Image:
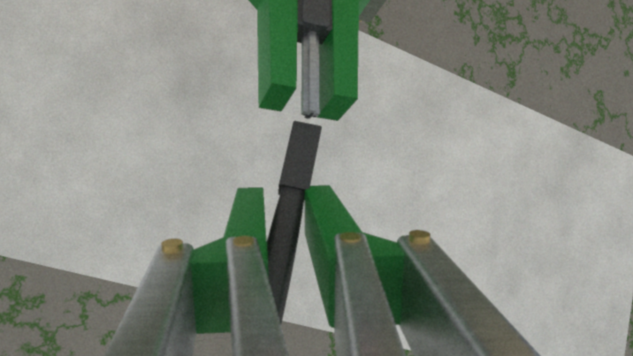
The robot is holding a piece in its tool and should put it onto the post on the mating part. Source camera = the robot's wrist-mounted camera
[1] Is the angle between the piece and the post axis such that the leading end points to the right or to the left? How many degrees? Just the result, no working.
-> Right, 11°

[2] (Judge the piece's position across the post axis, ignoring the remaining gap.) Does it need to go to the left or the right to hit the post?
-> right

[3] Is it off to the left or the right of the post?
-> left

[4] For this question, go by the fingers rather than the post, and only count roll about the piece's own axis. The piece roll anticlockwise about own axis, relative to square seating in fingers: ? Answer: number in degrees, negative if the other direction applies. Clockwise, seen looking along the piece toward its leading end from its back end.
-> 0

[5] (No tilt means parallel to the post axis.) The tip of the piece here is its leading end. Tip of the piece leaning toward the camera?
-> No

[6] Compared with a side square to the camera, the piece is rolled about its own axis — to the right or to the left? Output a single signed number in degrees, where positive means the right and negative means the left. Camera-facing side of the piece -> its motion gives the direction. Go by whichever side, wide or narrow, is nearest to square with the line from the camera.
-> -1

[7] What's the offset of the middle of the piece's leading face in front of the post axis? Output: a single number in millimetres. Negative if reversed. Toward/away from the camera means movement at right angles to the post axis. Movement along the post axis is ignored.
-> -8

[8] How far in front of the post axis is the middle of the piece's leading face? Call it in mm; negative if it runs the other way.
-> -8

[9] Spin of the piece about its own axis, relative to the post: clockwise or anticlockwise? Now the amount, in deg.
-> Anticlockwise, 15°

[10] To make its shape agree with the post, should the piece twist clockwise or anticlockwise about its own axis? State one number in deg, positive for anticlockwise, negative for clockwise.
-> -15
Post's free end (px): [310, 115]
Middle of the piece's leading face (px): [306, 129]
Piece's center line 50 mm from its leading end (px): [275, 275]
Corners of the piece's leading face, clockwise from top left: [293, 119], [322, 125], [319, 139], [291, 133]
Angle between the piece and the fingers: 53°
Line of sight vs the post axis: 62°
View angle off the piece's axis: 61°
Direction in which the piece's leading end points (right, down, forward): [0.21, -0.90, 0.38]
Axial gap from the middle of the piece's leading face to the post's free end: 1 mm
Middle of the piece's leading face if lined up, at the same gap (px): [310, 119]
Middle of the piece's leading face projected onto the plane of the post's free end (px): [306, 126]
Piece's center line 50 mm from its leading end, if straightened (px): [306, 280]
